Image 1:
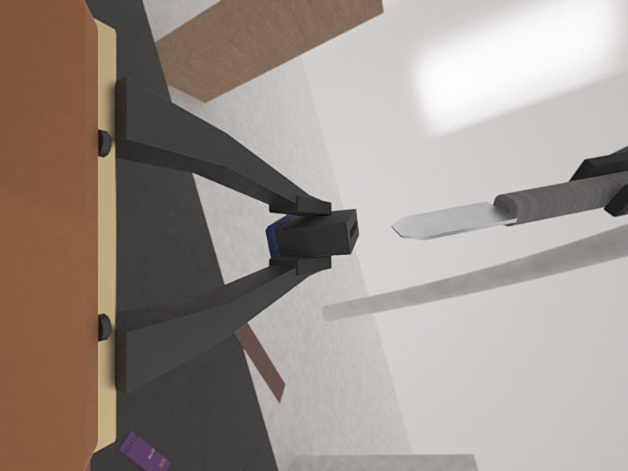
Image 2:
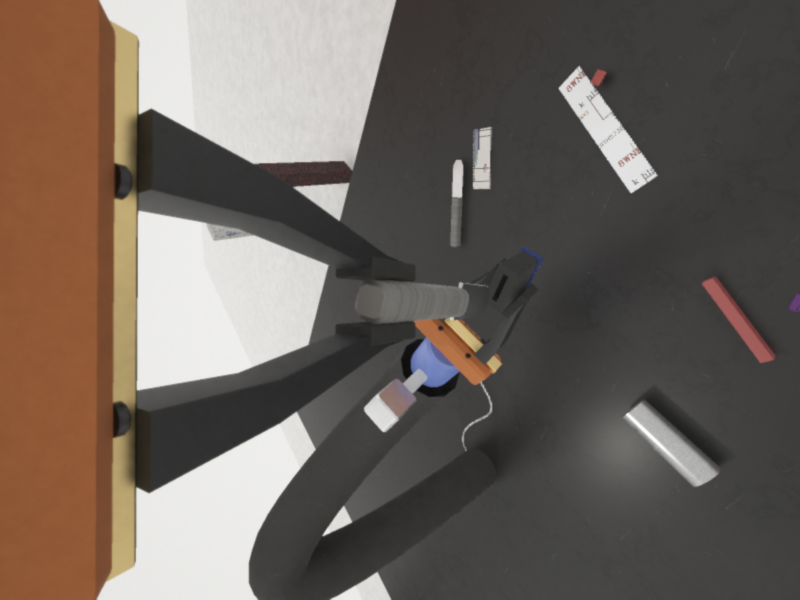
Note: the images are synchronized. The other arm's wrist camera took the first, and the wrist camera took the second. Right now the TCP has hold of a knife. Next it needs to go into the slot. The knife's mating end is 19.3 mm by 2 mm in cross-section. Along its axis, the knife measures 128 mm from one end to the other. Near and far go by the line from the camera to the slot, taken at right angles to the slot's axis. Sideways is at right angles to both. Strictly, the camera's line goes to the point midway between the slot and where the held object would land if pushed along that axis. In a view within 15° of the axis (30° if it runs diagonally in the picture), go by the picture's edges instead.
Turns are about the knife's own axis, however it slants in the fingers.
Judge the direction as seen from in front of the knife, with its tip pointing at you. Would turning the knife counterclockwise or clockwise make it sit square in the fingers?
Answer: Clockwise
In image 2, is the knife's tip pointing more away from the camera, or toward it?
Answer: Away
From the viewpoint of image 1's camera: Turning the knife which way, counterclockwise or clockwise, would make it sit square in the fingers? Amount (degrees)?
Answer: Clockwise, 16°
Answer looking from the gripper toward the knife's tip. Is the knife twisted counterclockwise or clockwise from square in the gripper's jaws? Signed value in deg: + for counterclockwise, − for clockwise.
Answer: -16
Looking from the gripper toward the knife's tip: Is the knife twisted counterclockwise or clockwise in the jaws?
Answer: Clockwise
